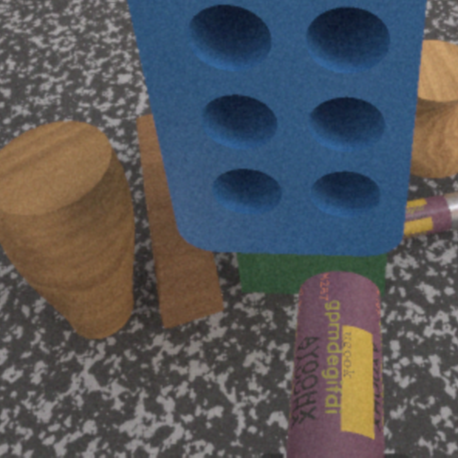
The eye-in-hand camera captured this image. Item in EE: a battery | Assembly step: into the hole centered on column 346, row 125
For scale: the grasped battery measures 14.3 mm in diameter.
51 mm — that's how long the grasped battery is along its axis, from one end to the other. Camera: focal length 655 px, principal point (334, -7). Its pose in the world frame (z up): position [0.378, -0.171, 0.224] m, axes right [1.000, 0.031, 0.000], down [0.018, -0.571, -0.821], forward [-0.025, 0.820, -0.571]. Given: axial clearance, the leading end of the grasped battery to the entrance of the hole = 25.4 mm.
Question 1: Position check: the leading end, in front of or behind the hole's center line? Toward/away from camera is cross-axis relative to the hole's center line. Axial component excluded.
behind
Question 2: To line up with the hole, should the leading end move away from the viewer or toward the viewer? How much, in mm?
toward, 15.6 mm
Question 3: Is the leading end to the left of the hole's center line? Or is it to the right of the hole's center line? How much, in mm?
left, 0.5 mm
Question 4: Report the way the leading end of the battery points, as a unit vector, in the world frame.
[0.00, 1.00, -0.01]
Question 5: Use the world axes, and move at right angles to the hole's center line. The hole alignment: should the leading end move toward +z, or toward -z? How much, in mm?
+z, 15.6 mm
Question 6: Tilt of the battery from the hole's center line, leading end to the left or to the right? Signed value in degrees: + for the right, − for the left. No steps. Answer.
0
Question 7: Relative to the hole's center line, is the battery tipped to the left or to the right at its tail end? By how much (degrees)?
0°
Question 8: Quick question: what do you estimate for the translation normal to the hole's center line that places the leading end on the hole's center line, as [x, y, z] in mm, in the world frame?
[0.7, 0.0, 15.6]
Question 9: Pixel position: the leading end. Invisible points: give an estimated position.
(339, 293)
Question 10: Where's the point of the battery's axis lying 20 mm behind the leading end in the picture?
(336, 417)
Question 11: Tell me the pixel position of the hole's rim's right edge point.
(385, 126)
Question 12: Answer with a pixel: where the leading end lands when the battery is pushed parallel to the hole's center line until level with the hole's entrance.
(342, 178)
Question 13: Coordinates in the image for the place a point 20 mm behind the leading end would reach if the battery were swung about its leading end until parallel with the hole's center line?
(336, 417)
